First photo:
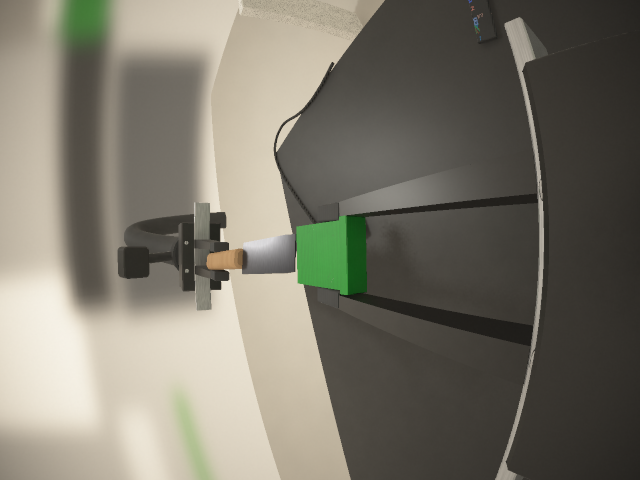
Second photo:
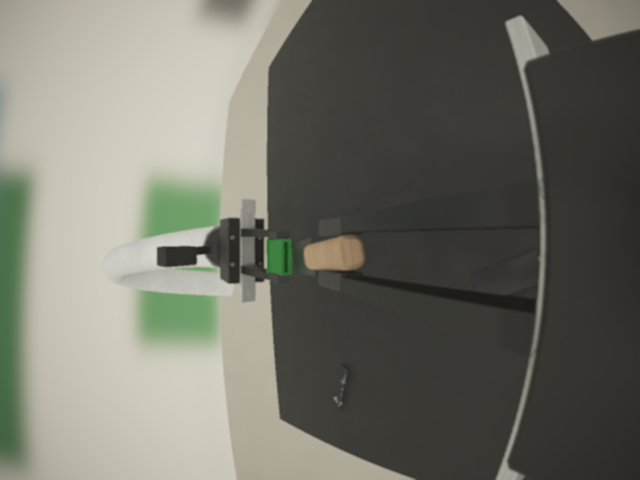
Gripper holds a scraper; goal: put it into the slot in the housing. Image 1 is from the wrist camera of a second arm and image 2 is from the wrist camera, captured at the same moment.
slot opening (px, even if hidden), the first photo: (303, 254)
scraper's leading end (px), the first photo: (295, 252)
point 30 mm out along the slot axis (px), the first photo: (279, 254)
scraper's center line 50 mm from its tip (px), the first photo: (252, 257)
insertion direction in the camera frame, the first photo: [0.57, -0.04, -0.82]
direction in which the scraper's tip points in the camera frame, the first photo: [0.69, -0.10, -0.72]
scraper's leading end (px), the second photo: (293, 259)
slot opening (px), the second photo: (286, 257)
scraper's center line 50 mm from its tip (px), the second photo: (308, 257)
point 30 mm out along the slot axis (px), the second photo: (299, 258)
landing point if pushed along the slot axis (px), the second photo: (288, 258)
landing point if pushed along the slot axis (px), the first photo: (306, 252)

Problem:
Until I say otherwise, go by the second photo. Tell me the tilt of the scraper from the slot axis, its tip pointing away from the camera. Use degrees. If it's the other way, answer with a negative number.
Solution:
9.4

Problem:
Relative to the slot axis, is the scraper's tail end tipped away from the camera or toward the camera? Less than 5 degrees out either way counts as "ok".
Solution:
toward

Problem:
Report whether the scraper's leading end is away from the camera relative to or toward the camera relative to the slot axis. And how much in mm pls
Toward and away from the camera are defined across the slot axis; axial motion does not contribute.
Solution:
away, 2 mm

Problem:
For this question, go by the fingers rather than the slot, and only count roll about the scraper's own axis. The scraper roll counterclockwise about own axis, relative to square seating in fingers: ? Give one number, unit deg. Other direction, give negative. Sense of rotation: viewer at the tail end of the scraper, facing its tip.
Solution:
6.8

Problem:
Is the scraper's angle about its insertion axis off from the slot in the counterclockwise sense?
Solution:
Yes.

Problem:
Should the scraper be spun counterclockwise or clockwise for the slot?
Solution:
Clockwise

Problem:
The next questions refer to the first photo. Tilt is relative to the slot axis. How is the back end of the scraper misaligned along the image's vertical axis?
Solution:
Tilted down
